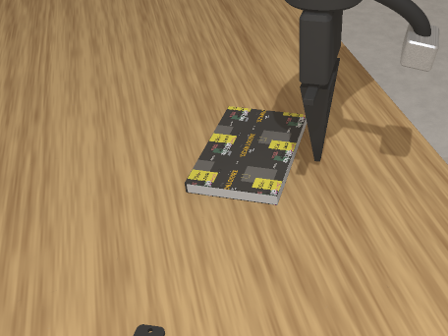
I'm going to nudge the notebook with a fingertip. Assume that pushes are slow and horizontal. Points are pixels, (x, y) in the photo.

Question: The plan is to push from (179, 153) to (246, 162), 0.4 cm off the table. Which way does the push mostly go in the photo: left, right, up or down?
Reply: right

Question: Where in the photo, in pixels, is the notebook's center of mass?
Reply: (250, 150)

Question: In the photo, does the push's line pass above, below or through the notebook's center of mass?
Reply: Below it

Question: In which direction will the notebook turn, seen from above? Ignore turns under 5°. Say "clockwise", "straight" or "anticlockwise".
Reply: anticlockwise
